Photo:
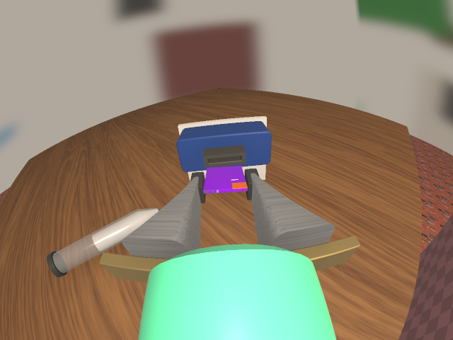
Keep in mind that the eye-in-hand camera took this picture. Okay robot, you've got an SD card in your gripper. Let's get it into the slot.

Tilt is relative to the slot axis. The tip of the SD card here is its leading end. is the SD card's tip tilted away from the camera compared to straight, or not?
yes
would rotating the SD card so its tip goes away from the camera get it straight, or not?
no
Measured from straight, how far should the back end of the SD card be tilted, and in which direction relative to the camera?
10°, away from the camera
